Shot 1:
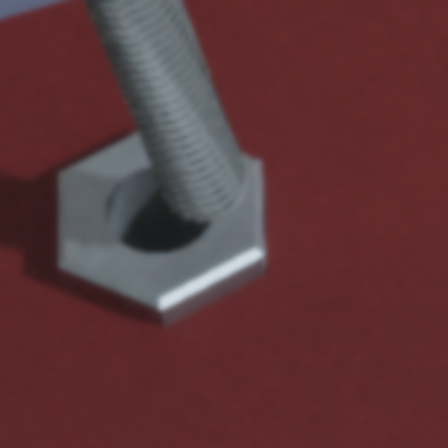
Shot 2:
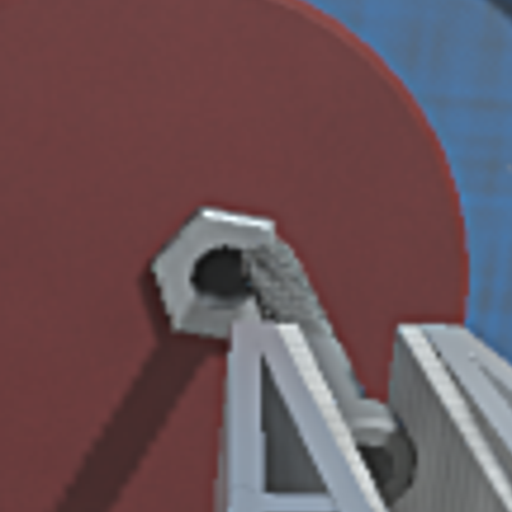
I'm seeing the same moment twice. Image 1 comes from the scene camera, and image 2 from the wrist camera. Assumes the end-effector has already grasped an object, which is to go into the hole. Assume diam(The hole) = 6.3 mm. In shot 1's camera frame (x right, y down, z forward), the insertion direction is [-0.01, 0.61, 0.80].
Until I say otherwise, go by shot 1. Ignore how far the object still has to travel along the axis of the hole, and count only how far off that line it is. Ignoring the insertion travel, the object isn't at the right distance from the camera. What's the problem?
It's too close to the camera.

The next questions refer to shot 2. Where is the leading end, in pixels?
[267, 263]

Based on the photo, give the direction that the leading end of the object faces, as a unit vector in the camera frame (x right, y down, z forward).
[-0.05, -0.35, 0.94]

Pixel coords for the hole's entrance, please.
[224, 278]

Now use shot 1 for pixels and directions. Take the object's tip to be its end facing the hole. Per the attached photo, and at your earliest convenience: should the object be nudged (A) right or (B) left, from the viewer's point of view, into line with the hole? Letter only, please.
B

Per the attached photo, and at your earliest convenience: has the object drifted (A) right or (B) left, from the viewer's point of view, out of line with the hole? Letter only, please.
A

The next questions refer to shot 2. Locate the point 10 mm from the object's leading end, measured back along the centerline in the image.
[288, 308]

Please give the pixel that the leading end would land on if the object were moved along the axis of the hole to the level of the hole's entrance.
[255, 251]

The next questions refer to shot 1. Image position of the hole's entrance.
[160, 209]

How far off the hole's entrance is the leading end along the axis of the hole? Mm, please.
4.9 mm

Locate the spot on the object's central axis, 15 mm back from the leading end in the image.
[143, 27]

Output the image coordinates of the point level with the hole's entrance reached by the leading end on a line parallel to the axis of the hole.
[213, 238]

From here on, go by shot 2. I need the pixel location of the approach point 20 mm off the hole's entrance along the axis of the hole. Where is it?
[275, 337]

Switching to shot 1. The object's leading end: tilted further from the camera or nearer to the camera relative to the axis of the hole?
Nearer

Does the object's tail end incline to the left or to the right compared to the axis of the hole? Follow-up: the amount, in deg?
Left, 9°

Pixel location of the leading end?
[207, 189]

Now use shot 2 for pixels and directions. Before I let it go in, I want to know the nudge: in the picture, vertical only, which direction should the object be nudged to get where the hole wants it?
Down

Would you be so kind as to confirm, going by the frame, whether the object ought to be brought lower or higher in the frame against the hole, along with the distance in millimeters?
Lower, 2.5 mm

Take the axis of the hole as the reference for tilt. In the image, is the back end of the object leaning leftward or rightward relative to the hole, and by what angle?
Leftward, 3°

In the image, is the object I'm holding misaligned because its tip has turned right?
Yes

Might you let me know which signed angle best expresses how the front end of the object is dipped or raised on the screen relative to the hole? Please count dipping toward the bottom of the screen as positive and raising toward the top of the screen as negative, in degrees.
-9°

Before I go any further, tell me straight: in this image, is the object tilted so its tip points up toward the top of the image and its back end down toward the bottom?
Yes
